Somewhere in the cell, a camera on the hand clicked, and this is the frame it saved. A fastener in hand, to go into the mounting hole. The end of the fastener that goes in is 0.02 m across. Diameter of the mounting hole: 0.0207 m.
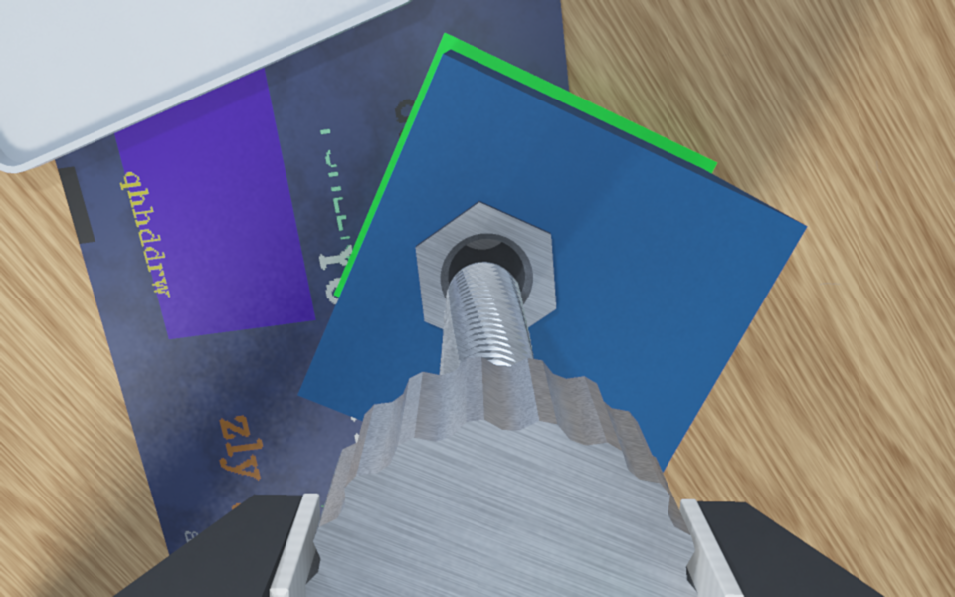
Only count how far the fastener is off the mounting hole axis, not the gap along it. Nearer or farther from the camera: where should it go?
nearer
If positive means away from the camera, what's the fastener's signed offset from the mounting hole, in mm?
+4 mm
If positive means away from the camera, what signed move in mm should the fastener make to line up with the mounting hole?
-4 mm
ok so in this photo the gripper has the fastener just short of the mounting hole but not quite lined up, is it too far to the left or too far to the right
too far to the left
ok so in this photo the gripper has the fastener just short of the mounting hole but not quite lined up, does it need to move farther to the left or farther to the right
farther to the right
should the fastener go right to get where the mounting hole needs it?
yes
